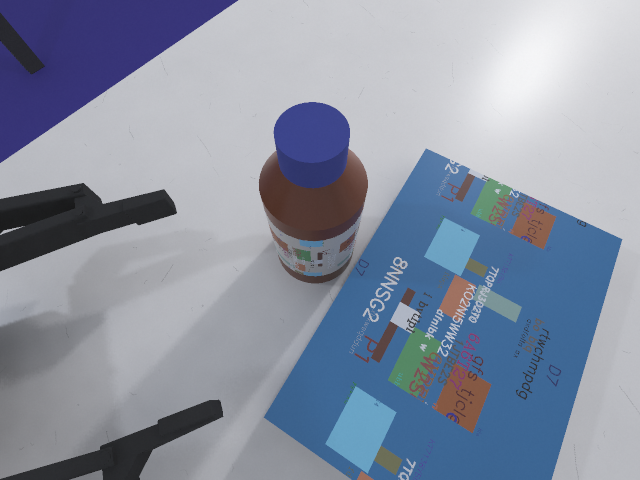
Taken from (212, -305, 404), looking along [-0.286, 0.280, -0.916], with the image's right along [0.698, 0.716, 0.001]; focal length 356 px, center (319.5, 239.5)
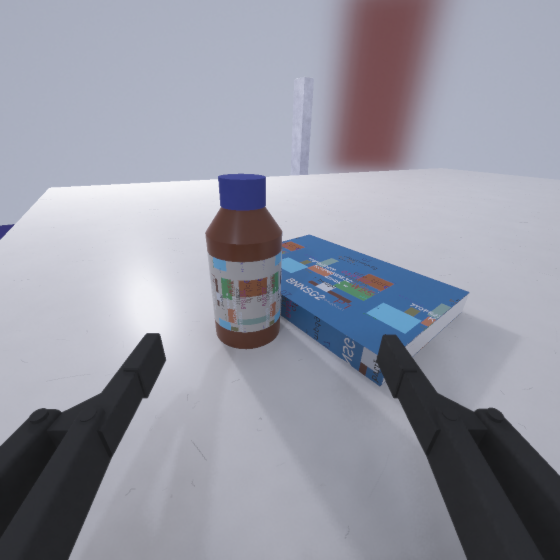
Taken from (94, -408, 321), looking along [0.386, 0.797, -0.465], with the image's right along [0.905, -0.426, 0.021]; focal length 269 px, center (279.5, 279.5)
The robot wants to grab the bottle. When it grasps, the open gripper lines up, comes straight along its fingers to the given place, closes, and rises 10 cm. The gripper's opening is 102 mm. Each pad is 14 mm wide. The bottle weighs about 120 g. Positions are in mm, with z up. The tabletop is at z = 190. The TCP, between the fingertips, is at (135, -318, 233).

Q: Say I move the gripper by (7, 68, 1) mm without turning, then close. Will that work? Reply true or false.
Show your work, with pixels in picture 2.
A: Open fingertips: (167, 280) and (316, 282)
Their height above the table: 44 mm
Way in: clear.
The fingers overlap it by 19 mm from their tips.
Width at the pads: 46 mm
Once gripped, the pads press on it about 15° from head-on.
Weight: about 120 g
Center of mass: (246, 273)
The pads can hold that.
Answer: true
